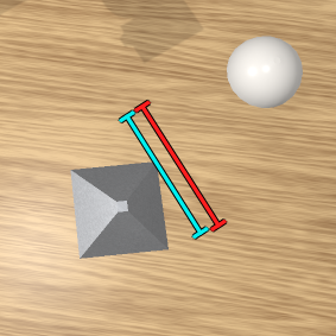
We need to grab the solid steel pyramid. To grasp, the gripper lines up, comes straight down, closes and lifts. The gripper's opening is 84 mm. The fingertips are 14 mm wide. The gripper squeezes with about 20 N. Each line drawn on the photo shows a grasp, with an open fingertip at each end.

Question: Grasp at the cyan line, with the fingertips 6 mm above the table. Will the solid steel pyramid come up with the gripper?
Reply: No
